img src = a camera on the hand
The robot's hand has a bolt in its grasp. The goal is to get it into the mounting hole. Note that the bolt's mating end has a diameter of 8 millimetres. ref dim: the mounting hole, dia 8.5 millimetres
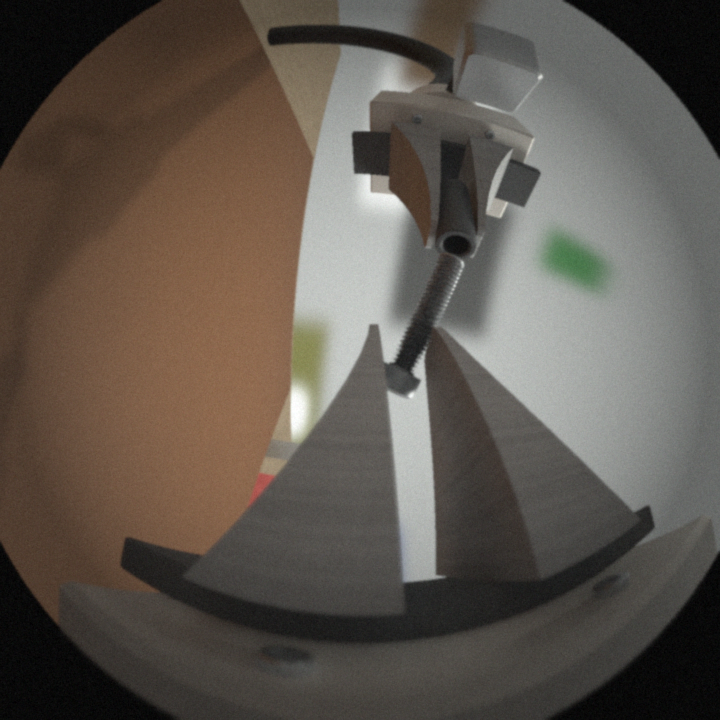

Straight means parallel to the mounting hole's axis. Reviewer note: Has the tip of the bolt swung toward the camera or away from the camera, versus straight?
The tip has swung 16° toward the camera.
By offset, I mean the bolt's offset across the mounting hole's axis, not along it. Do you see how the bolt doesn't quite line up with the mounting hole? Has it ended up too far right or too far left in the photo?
It's ended up too far left.
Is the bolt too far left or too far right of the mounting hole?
left
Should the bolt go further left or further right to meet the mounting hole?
right
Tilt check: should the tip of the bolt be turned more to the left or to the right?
left
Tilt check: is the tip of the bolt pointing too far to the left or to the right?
right
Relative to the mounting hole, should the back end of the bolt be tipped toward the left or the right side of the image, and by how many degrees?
Toward the right side, 21 degrees
